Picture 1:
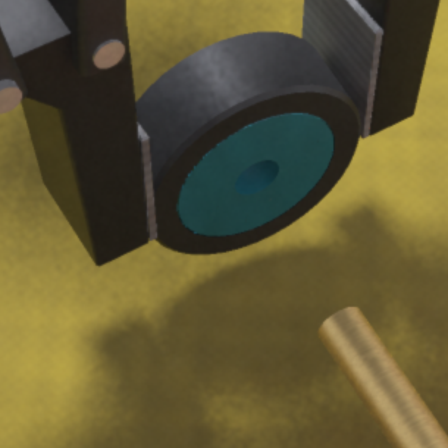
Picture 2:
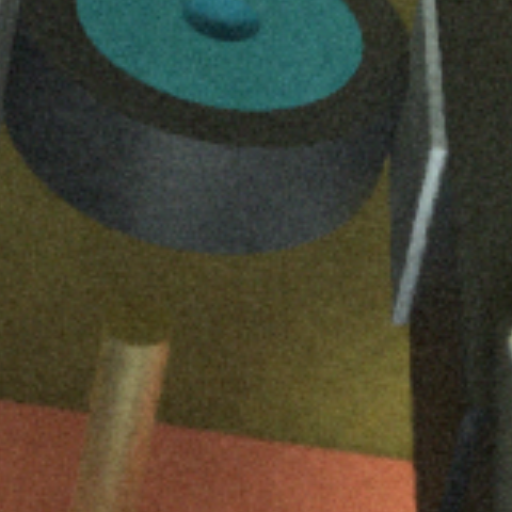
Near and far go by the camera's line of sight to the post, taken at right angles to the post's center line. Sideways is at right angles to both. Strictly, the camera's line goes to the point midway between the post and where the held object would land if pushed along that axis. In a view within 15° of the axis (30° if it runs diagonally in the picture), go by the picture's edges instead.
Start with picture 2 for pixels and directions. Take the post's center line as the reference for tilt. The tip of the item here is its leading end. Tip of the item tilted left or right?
Left

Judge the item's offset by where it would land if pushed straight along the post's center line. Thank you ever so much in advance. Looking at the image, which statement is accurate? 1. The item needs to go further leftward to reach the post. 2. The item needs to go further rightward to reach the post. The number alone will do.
1

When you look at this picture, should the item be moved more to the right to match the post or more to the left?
left

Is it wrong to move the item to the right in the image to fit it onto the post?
Yes

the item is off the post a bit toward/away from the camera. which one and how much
toward, 1.6 mm
